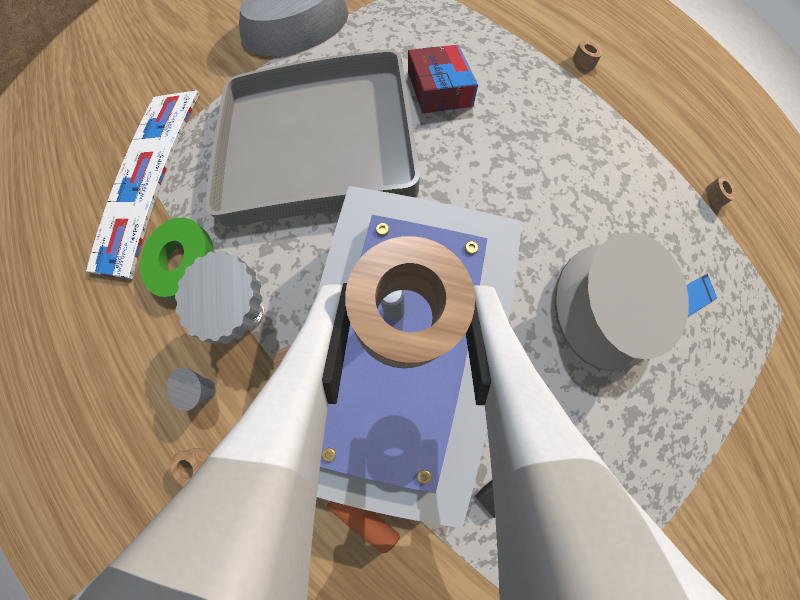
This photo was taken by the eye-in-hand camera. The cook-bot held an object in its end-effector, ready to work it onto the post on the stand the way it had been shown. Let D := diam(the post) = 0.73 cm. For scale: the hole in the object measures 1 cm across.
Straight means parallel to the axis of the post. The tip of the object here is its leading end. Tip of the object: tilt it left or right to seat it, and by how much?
Right by 4°
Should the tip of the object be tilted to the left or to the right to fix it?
The tip should be tilted to the right.
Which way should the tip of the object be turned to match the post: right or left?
Right
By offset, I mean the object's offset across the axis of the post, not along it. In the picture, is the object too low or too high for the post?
It's too low in the picture.
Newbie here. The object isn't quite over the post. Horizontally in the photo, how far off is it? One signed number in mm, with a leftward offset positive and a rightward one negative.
-3.9 mm
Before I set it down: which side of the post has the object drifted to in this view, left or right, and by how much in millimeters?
Right, 3.9 millimeters
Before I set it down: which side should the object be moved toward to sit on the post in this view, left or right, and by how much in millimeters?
Left, 3.9 millimeters
